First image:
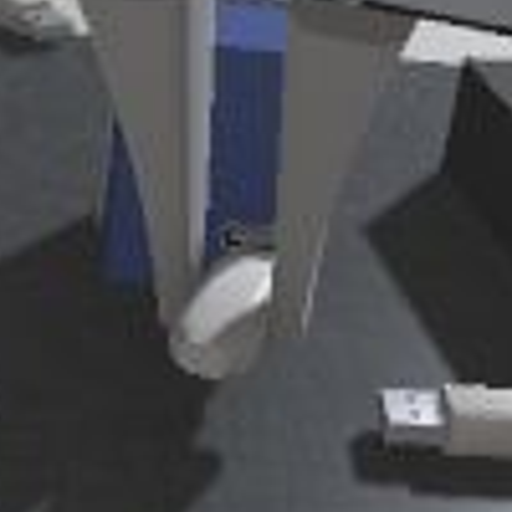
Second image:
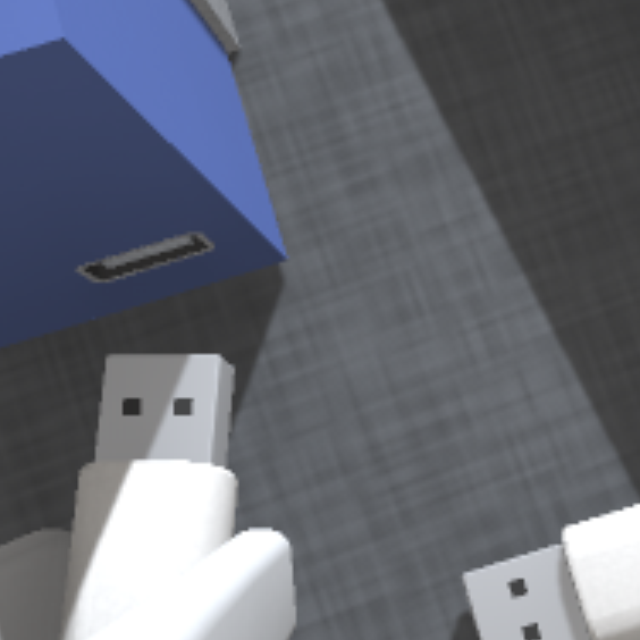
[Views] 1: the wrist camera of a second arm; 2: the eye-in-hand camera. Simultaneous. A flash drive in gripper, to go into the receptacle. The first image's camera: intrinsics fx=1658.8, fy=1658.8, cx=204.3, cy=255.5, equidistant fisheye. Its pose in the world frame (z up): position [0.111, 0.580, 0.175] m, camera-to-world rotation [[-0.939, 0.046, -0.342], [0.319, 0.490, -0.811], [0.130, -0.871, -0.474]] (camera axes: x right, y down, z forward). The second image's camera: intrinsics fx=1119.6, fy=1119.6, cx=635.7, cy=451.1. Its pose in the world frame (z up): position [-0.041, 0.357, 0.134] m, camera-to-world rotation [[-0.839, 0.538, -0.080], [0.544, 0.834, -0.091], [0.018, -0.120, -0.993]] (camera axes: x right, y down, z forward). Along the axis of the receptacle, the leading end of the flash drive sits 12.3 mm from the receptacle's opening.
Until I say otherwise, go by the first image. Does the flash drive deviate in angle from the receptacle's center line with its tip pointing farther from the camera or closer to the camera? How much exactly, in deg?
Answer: farther, 12°
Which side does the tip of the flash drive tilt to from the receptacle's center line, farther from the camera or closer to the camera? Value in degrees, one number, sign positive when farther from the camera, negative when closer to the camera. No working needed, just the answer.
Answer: 12
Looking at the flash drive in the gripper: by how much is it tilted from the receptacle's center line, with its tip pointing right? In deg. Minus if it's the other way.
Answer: 15
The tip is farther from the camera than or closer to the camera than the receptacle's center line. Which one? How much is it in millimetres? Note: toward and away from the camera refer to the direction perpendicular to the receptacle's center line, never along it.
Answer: closer, 1.5 mm
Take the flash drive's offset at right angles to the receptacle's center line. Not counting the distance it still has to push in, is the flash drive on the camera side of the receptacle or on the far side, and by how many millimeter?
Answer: On the camera side, 1.5 mm.
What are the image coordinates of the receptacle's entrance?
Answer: [254, 238]
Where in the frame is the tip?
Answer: [261, 260]
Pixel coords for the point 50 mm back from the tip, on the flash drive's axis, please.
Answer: [205, 355]
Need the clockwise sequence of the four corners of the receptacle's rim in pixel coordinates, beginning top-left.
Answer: [226, 225], [285, 230], [281, 250], [223, 245]
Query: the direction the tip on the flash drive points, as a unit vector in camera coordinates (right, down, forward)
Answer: [0.23, -0.33, 0.92]
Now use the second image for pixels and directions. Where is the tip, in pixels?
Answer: [171, 360]
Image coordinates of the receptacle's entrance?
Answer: [147, 257]
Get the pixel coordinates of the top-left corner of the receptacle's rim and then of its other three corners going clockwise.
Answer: [80, 268], [194, 234], [210, 247], [101, 280]
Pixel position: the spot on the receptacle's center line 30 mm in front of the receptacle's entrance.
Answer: [221, 520]
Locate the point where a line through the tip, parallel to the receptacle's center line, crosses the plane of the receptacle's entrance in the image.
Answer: [141, 253]
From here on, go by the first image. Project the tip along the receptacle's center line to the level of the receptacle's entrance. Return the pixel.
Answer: [255, 231]
